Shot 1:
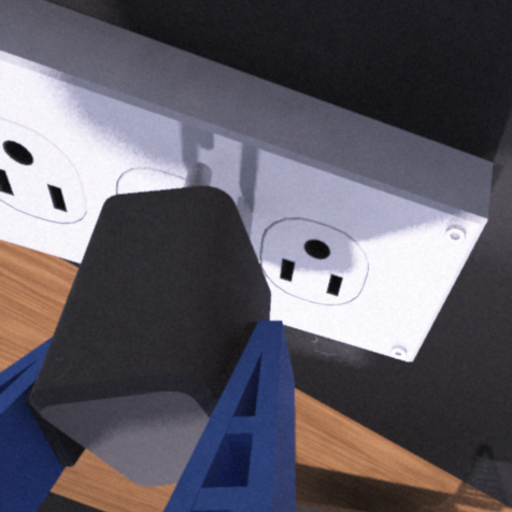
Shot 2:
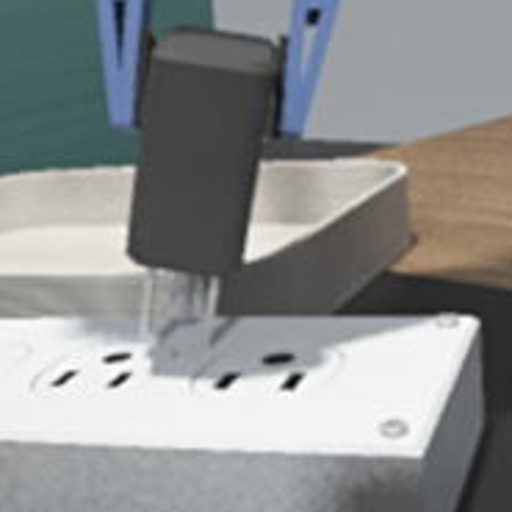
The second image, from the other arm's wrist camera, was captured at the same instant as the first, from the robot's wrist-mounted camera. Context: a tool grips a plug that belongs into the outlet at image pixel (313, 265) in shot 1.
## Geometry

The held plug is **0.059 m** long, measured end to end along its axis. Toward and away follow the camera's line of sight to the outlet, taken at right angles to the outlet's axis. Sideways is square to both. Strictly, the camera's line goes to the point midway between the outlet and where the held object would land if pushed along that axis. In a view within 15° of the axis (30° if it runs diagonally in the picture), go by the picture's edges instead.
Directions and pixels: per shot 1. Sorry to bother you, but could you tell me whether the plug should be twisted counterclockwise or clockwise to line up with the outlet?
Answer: Clockwise
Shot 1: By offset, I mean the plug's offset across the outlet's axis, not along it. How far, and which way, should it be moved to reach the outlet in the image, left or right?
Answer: 28.5 mm right
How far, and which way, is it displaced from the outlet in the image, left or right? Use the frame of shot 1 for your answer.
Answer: 28.5 mm left
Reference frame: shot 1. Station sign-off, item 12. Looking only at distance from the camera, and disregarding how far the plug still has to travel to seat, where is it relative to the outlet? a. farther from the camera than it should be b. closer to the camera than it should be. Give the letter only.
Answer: b
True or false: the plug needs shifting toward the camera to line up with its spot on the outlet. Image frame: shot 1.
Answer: False
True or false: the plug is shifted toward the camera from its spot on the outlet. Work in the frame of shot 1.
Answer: True
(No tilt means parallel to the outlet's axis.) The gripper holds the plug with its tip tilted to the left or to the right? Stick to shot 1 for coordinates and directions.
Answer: The tip is tilted to the left.
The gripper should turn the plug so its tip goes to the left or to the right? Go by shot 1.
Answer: So the tip goes to the right.
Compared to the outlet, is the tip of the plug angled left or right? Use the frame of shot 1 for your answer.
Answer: Left.
